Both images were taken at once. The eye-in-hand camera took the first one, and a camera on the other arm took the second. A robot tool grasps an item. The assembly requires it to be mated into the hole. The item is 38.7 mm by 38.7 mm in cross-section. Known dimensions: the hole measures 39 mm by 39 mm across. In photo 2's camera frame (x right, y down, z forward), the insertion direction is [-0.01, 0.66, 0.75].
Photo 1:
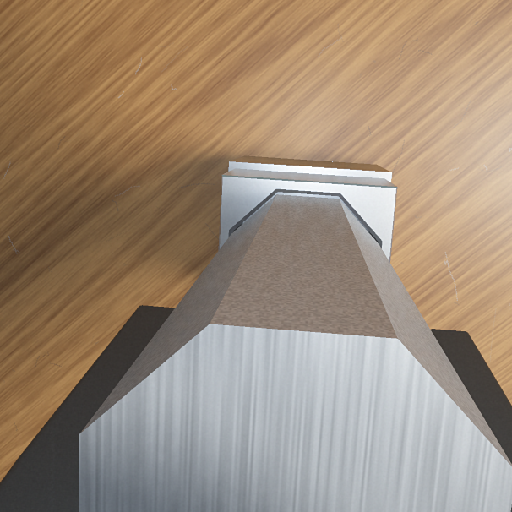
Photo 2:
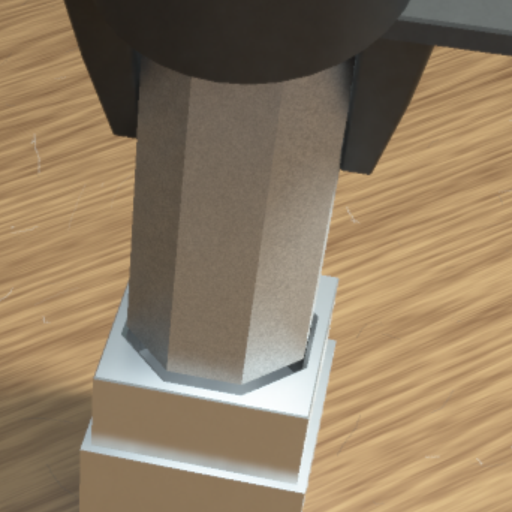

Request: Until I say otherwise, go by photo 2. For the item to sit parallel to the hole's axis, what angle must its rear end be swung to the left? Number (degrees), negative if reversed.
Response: 0
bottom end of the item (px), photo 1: (302, 269)
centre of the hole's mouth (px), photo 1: (303, 266)
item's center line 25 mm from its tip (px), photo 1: (300, 306)
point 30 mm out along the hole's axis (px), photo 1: (299, 311)
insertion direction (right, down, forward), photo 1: [0.05, -0.13, 0.99]
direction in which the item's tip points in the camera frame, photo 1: [0.04, -0.13, 0.99]
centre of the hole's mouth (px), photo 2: (220, 325)
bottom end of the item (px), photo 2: (221, 317)
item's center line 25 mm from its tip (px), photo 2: (231, 227)
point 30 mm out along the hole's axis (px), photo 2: (232, 216)
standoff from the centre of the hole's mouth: 2.2 mm
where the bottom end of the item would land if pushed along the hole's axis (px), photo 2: (220, 325)
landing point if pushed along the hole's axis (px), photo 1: (302, 266)

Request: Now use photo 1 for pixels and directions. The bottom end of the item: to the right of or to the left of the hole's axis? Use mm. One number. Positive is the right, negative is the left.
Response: 0.0
